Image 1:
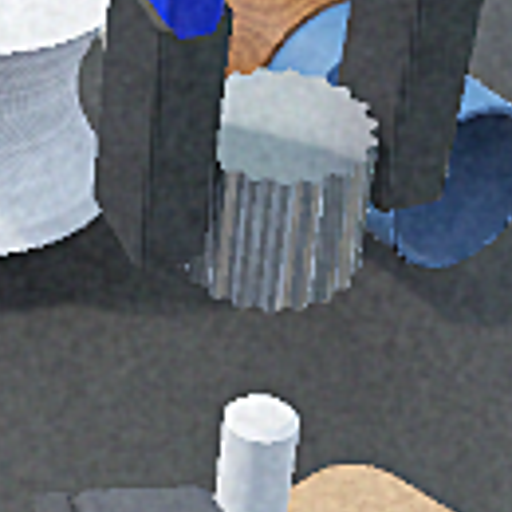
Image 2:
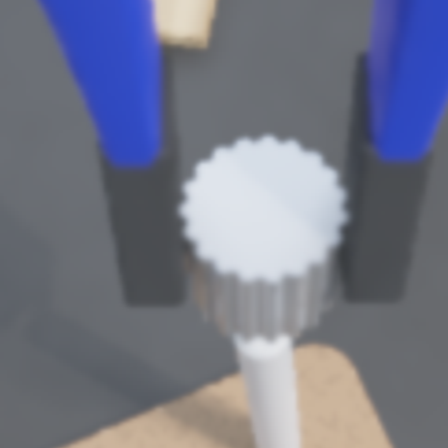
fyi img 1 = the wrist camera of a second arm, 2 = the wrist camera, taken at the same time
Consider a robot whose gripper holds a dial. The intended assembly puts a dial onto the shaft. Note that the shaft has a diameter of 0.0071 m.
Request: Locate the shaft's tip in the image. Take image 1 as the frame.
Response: (262, 412)

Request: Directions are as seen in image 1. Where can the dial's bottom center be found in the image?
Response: (266, 251)

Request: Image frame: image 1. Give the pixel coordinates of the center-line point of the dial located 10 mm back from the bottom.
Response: (276, 164)

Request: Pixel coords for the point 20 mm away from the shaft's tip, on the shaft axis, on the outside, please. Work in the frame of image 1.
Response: (283, 236)

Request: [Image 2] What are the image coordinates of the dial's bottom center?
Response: (263, 277)

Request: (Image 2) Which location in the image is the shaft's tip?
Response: (261, 329)

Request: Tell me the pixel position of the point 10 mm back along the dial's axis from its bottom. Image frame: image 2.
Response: (263, 230)

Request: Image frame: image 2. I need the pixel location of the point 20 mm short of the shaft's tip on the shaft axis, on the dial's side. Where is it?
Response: (251, 265)

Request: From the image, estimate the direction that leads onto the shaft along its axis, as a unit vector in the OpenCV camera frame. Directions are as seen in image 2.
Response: [0.07, 0.21, 0.98]

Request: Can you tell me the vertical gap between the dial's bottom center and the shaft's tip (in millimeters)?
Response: 18.1 mm

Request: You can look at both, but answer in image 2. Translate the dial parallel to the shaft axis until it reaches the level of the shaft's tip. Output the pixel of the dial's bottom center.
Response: (270, 334)

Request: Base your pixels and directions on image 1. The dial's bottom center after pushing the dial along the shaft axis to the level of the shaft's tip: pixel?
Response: (248, 410)

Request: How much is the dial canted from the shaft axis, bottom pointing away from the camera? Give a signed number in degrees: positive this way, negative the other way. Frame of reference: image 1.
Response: 7

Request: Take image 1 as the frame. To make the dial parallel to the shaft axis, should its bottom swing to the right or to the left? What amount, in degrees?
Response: 0 degrees

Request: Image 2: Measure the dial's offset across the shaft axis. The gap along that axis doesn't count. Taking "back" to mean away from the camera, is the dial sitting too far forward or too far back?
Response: too far forward
